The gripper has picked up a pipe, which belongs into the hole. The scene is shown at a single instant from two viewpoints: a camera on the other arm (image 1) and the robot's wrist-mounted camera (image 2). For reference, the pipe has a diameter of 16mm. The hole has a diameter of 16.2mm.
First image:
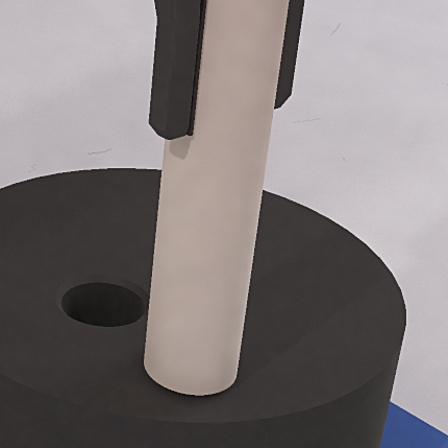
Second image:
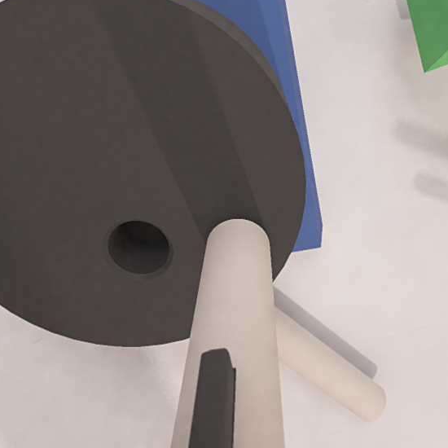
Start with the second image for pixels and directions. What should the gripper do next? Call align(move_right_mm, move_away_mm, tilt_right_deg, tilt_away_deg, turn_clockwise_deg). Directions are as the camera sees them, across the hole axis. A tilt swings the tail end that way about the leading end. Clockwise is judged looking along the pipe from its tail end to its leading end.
align(-24.7, 8.6, 0, 0, 0)
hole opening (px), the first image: (103, 299)
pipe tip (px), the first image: (190, 366)
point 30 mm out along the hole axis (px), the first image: (113, 158)
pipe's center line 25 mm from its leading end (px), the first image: (204, 239)
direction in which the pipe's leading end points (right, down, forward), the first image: [-0.02, 0.91, 0.41]
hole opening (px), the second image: (137, 250)
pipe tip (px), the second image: (238, 246)
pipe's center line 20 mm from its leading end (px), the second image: (235, 298)
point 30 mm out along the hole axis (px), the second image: (99, 336)
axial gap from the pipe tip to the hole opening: 1 mm
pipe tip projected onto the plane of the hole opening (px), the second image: (238, 244)
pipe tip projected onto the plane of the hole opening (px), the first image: (189, 371)
